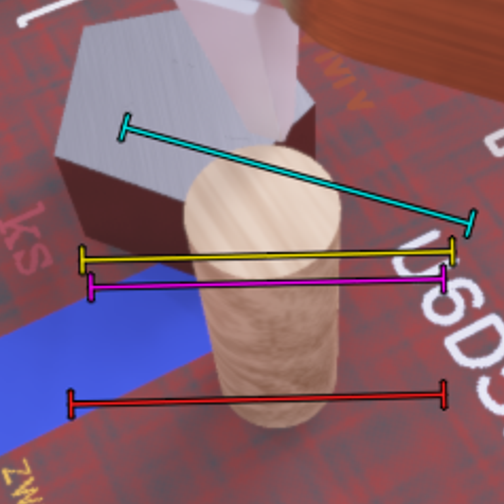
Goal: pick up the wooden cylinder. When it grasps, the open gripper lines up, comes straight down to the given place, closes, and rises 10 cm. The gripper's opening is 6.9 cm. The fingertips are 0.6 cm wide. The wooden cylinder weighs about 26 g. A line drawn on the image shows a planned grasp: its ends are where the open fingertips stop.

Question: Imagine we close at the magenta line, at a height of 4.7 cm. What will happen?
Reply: It's held firmly, and lifts cleanly.
